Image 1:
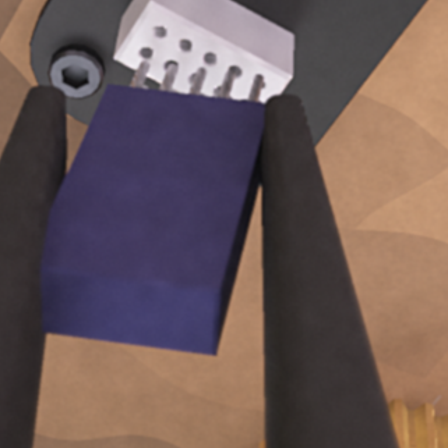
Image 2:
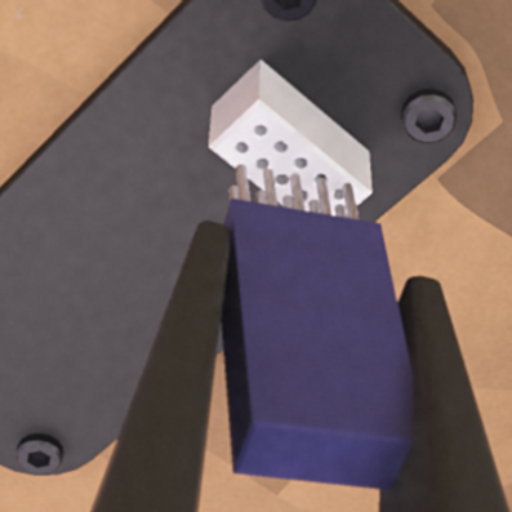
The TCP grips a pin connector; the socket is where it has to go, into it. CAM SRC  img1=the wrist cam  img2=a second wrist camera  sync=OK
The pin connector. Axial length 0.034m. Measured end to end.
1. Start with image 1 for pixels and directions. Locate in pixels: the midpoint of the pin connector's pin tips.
(201, 84)
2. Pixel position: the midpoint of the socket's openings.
(202, 69)
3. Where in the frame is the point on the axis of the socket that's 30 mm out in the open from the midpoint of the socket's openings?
(177, 280)
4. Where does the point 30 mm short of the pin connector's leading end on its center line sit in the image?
(132, 282)
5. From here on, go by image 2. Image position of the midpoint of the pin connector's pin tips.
(291, 188)
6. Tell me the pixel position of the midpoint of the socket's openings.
(291, 172)
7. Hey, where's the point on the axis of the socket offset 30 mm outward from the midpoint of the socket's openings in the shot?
(291, 382)
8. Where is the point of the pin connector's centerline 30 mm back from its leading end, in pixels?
(324, 424)
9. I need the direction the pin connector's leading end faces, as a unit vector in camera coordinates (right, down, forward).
[-0.13, -0.71, 0.69]
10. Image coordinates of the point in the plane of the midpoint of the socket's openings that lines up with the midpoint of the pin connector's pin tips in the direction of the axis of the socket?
(291, 172)
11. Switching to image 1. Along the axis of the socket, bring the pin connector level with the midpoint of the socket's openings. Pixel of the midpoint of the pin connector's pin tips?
(203, 69)
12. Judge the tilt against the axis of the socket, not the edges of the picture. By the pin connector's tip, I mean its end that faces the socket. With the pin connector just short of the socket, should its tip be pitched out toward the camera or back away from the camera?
Out toward the camera
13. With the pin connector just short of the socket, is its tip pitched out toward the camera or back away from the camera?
Back away from the camera
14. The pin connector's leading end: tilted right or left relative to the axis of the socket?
right
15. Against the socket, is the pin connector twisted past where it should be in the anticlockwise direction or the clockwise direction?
anticlockwise
